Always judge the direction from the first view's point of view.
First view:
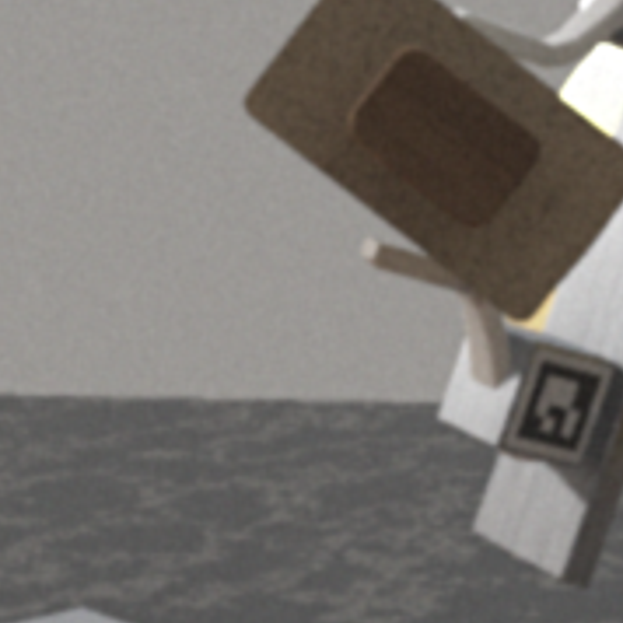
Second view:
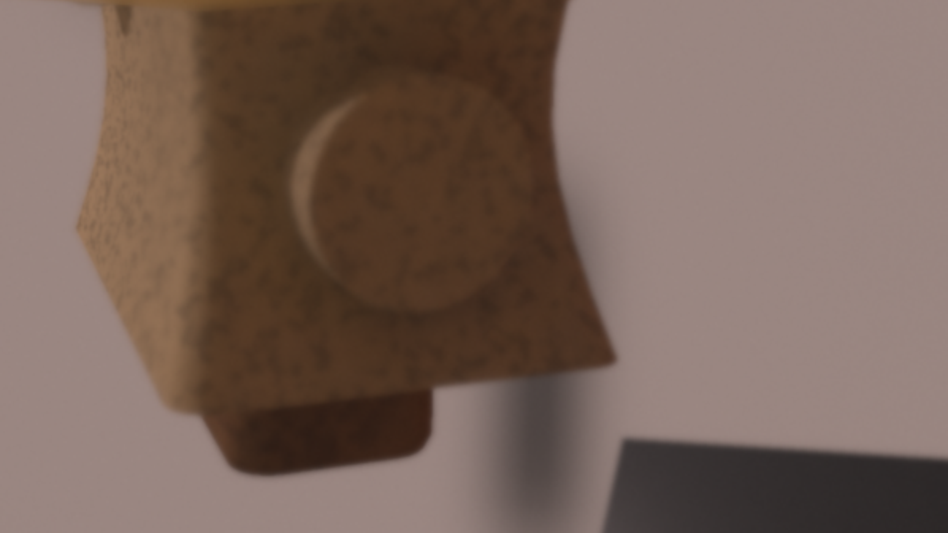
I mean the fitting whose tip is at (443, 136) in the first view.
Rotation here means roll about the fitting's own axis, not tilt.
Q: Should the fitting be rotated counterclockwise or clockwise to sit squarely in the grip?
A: Counterclockwise
